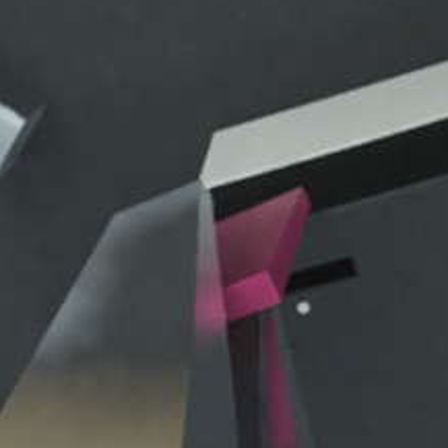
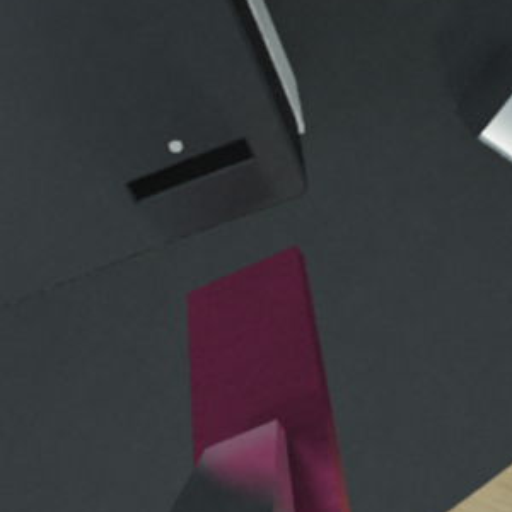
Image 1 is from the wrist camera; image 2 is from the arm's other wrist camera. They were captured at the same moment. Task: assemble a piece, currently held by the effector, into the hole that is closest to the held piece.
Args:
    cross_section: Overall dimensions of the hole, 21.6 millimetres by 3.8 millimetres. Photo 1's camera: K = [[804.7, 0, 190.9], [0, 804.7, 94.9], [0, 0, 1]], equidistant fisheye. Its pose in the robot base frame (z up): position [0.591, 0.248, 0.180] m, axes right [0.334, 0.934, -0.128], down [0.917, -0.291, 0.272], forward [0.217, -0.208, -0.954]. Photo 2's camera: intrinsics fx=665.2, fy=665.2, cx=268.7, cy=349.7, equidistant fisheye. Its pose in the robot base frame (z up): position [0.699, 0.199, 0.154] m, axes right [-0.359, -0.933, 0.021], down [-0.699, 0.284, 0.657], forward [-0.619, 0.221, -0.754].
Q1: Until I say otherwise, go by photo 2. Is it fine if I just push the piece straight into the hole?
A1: Not yet. Swing the piece's tail end 6.1 degrees to the left and 12.6 degrees toward the viewer, pivoting on its leading end. Roll it 7.6 degrees clockwise, as seen from its tail end. Shift the piece 10.8 mm to the left and 14.3 mm toward the viewer. Then guide it straight in.
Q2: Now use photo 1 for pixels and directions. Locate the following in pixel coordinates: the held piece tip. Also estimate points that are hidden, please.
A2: (247, 221)
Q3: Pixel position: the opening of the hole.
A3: (295, 283)
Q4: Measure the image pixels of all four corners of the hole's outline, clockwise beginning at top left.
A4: (235, 289), (350, 258), (356, 276), (241, 306)
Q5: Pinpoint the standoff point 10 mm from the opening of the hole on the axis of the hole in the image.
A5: (294, 311)
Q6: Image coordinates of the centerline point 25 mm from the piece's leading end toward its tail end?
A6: (222, 257)
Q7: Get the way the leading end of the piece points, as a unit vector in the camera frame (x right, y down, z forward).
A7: [0.20, -0.04, 0.98]
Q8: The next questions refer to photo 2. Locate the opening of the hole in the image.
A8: (189, 171)
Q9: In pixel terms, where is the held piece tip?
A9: (244, 274)
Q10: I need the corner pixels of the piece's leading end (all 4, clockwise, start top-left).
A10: (186, 292), (295, 244), (304, 255), (196, 302)
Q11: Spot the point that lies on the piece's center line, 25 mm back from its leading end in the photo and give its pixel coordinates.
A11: (257, 400)
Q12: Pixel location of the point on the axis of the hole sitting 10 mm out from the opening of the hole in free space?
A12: (183, 199)
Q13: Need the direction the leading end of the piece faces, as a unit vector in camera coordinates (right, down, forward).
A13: [-0.10, -0.81, 0.58]
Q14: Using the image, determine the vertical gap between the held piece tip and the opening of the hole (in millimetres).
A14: 8.2 mm
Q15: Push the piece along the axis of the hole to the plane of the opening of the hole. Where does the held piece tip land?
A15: (244, 248)
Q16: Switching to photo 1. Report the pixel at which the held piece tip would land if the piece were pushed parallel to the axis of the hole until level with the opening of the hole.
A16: (250, 201)
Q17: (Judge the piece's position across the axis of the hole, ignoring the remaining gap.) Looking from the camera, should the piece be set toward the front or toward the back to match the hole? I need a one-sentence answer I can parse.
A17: It should be set toward the back.
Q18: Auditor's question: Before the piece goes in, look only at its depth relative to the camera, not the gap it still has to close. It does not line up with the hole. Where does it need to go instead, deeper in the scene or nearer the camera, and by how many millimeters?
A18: Deeper in the scene, 15.5 mm
